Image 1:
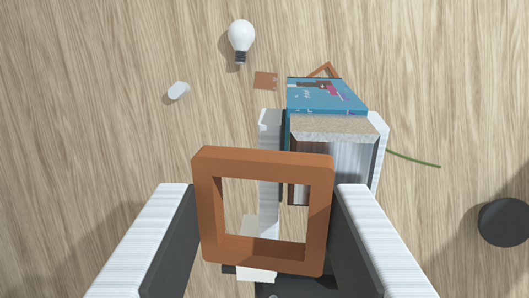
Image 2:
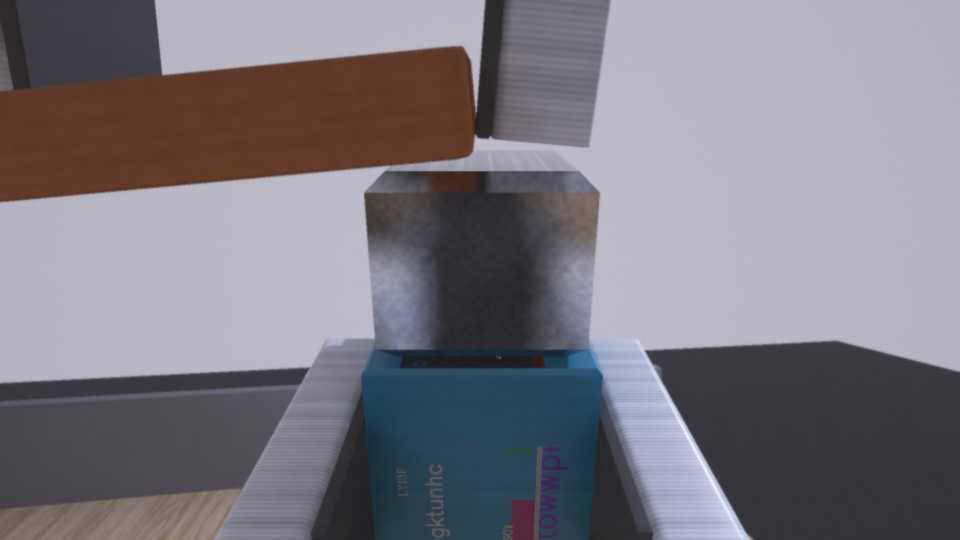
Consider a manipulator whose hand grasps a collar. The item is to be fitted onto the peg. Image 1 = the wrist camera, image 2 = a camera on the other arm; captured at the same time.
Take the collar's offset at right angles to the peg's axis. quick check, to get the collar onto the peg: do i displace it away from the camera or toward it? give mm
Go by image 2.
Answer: away from the camera, 7 mm

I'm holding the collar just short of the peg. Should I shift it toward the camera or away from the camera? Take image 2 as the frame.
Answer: I should shift it away from the camera.

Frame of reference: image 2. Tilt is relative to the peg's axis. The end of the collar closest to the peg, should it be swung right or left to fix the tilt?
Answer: It should be swung left.

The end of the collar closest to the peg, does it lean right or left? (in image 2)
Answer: It leans right.

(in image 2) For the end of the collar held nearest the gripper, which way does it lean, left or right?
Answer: left

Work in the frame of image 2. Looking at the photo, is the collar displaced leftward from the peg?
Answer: Yes
